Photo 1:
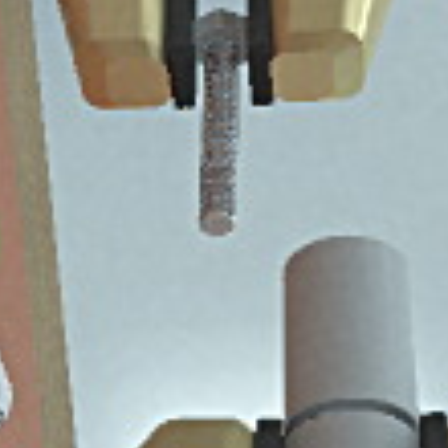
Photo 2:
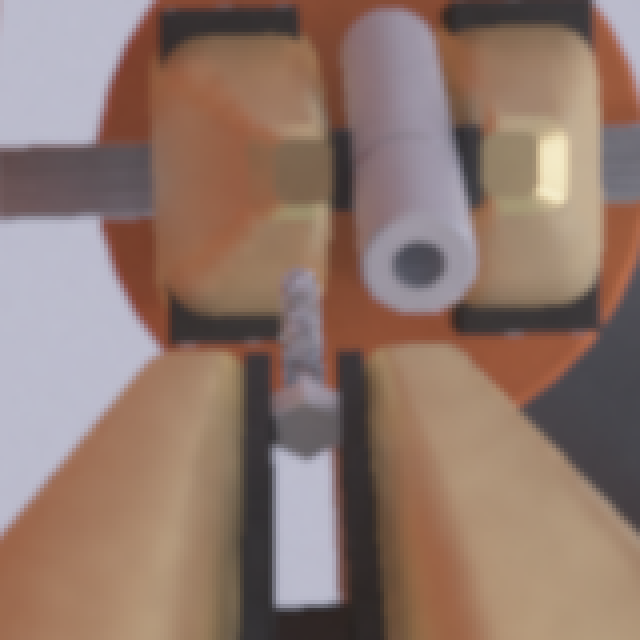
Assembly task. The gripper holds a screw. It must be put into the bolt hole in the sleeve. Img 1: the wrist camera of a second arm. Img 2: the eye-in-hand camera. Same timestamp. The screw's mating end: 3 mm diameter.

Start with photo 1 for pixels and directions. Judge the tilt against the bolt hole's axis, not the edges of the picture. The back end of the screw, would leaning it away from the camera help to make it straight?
No
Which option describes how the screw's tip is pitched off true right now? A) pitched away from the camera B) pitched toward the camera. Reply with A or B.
B
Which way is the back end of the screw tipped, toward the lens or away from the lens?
Away from the lens
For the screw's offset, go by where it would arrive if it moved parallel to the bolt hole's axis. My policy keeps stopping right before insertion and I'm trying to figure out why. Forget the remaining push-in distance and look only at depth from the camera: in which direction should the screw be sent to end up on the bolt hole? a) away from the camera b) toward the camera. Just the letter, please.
b
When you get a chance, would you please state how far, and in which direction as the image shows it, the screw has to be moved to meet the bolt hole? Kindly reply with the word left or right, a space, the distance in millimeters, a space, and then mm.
right 10 mm
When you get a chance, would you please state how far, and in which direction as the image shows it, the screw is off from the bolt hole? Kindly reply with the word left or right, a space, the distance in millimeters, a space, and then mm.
left 10 mm
